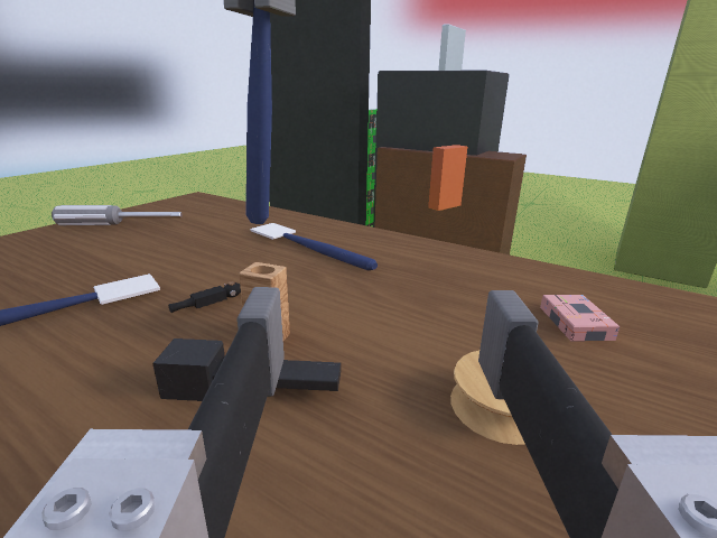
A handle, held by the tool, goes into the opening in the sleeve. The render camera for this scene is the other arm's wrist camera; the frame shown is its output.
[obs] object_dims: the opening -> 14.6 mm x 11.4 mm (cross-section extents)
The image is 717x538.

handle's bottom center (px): (257, 222)
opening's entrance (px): (262, 269)
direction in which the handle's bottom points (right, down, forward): [-0.11, 0.92, 0.38]
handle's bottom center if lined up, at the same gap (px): (258, 221)
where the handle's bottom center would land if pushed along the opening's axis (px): (261, 270)
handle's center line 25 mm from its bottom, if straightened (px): (253, 177)
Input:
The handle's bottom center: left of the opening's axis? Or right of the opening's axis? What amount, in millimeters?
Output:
0.9 mm left
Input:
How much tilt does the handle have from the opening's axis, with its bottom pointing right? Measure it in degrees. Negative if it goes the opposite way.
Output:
-6
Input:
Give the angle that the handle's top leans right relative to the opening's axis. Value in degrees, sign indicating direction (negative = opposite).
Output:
6
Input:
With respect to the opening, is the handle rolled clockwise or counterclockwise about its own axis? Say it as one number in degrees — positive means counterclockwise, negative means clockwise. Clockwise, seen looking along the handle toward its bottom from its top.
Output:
0
